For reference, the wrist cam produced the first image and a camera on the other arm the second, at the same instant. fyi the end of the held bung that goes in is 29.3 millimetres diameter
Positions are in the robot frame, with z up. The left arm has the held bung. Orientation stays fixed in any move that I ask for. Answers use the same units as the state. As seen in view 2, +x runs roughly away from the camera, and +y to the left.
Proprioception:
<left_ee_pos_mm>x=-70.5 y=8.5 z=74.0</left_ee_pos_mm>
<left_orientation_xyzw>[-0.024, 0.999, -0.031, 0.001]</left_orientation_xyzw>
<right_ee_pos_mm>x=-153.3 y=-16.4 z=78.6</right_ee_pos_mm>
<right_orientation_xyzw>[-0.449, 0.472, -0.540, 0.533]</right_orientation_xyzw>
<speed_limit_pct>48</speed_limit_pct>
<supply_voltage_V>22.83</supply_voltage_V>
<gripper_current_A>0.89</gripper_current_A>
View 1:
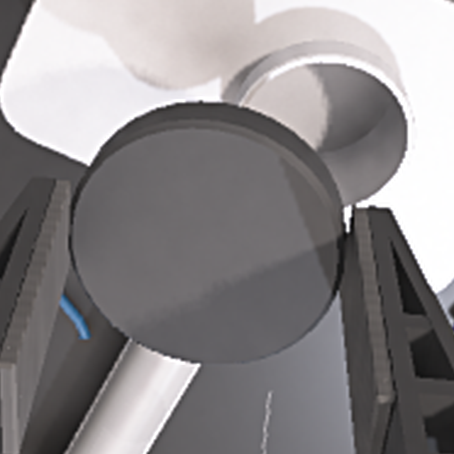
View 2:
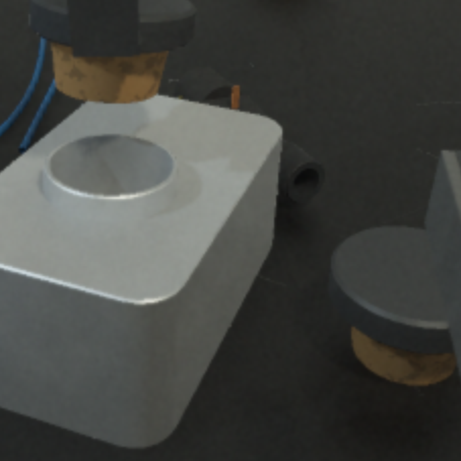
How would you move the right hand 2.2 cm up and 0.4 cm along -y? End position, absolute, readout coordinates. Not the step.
x=-153.3 y=-20.4 z=100.6
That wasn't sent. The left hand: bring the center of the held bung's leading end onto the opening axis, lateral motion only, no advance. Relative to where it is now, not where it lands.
x=-16.8 y=-3.4 z=0.0
